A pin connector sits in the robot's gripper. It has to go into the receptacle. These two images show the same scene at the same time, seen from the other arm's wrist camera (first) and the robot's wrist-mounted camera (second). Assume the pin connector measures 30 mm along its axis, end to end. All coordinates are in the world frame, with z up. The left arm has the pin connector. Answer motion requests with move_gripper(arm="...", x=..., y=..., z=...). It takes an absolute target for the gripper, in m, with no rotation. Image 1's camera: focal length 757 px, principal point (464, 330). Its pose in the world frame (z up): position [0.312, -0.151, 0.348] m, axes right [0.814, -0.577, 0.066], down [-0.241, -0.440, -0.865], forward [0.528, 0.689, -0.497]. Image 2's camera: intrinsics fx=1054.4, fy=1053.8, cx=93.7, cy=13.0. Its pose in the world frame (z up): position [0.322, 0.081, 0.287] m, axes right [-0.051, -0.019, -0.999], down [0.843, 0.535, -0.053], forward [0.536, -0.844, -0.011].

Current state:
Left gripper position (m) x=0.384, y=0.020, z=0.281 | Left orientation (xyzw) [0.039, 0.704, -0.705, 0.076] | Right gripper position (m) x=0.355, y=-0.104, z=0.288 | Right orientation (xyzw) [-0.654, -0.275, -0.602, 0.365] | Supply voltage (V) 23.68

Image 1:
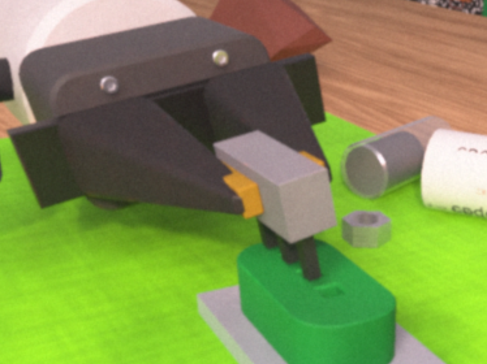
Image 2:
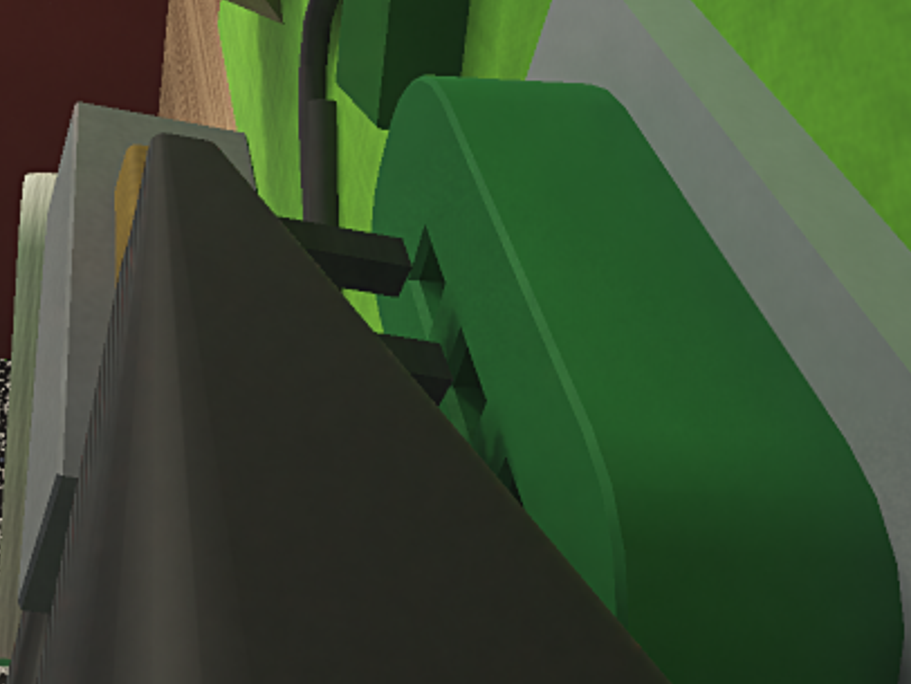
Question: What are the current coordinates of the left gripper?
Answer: x=0.384, y=0.020, z=0.281
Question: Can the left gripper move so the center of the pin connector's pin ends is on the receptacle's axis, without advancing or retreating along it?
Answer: move_gripper(arm="left", x=0.389, y=0.017, z=0.281)
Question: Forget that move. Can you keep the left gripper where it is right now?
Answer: move_gripper(arm="left", x=0.384, y=0.020, z=0.281)
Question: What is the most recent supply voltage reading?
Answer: 23.68 V
